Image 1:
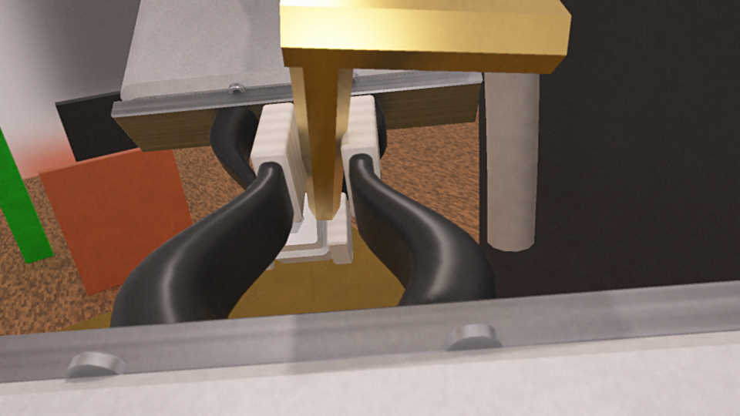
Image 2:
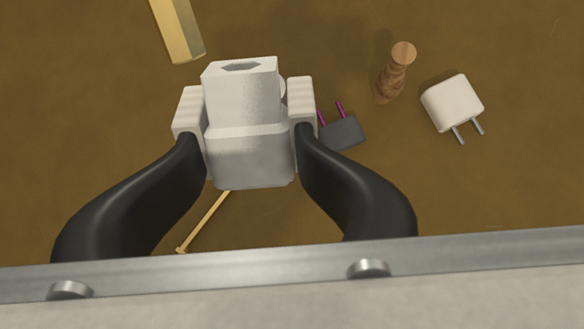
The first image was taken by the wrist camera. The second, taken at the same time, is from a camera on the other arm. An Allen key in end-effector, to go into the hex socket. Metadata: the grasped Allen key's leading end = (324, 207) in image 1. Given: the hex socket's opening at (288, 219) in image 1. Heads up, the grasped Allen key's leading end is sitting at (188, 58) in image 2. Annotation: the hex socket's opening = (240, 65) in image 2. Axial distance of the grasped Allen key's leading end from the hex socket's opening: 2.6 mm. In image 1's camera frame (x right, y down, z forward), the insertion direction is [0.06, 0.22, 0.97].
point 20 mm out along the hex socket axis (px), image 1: (267, 200)
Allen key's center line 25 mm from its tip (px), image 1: (323, 174)
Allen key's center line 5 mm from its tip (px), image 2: (178, 32)
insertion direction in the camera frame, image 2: [0.09, 0.88, 0.46]
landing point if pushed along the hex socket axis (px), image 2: (191, 72)
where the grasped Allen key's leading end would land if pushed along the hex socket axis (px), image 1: (325, 209)

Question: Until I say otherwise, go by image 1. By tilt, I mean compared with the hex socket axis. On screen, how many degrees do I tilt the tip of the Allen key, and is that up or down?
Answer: 2°, up

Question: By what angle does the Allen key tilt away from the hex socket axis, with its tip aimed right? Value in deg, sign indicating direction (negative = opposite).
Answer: -8

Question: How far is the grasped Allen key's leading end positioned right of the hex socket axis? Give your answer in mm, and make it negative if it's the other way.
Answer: 9.3

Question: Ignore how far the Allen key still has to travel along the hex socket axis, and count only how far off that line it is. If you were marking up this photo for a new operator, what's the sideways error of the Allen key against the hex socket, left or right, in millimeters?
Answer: Right, 9.3 mm

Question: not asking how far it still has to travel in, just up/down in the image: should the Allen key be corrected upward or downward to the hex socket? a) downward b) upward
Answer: a

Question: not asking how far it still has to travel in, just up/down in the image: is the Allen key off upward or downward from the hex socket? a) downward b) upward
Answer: b
